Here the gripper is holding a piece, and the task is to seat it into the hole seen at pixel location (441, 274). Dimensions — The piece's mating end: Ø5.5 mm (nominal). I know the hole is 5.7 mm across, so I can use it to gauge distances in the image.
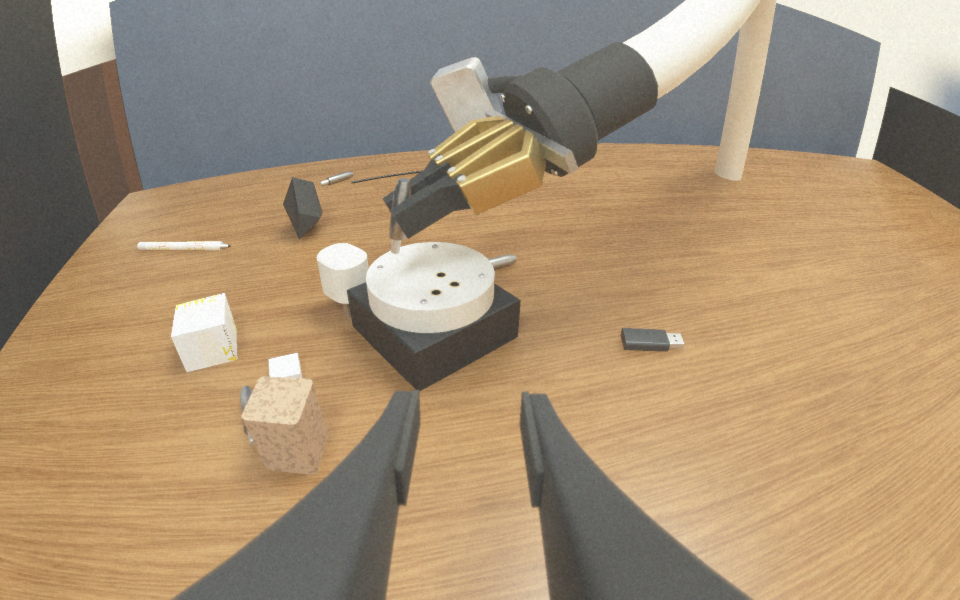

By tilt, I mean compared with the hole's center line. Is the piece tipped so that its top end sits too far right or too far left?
right
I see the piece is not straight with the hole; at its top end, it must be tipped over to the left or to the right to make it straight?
It must be tipped to the left.
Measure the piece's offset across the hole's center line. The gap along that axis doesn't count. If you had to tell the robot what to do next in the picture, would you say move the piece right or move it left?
I'd say move it right.
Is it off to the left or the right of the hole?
left
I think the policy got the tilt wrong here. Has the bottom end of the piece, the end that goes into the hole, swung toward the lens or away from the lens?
toward
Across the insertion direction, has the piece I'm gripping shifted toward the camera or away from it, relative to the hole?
It has shifted toward the camera.
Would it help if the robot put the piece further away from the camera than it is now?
Yes
